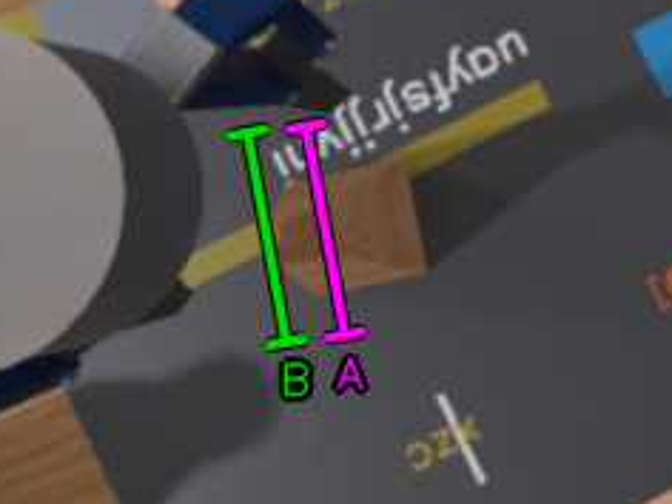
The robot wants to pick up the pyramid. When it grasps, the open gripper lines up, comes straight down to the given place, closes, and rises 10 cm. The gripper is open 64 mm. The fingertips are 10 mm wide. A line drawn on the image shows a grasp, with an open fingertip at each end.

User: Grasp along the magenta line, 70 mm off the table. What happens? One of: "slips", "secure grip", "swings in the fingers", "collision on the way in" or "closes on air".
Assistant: secure grip
